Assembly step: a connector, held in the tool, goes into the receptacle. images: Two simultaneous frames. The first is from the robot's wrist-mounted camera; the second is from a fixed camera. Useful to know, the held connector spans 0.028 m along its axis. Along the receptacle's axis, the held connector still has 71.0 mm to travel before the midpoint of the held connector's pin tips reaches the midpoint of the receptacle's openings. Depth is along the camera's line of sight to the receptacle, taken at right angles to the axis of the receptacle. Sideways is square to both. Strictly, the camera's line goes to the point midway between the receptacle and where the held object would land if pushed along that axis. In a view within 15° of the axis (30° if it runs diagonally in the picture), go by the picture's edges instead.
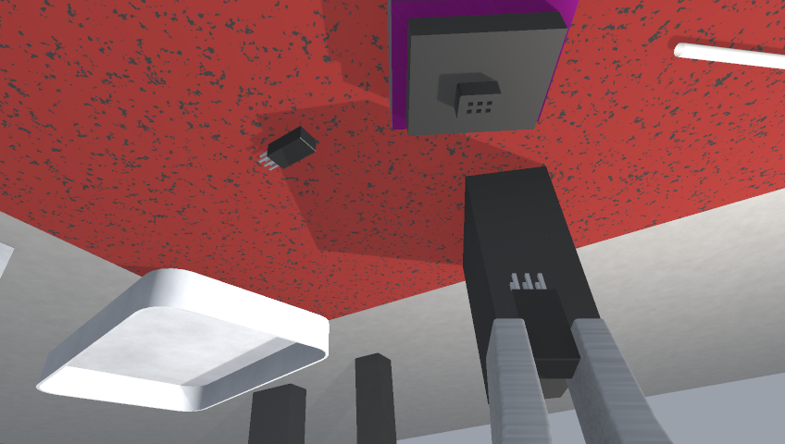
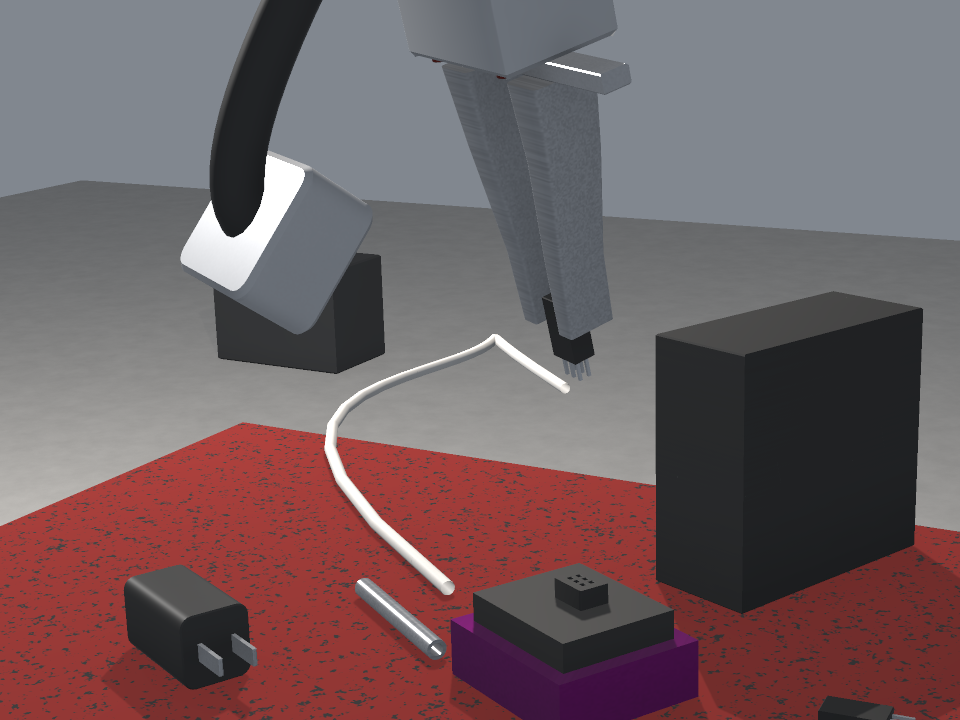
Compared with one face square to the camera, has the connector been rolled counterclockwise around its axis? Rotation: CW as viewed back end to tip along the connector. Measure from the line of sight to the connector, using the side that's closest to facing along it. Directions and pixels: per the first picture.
No
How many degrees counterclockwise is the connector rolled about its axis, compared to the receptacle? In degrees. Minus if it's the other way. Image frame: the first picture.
0
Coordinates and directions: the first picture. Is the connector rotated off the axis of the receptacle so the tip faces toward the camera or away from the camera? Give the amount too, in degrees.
Away, 16°
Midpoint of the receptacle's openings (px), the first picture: [479, 107]
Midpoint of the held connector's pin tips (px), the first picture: [525, 279]
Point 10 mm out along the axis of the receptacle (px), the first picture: [484, 126]
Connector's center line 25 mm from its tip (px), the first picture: [547, 356]
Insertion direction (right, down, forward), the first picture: [-0.07, -0.81, 0.58]
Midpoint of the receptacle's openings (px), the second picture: [581, 580]
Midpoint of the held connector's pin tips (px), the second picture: [578, 374]
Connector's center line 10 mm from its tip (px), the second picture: [572, 347]
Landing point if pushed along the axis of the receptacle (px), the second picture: [581, 579]
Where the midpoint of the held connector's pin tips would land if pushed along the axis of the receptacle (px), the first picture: [479, 107]
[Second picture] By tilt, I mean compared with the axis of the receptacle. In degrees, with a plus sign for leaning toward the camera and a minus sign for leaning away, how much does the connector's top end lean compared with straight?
+13°
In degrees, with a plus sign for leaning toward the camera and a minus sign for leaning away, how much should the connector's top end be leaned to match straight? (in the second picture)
-13°
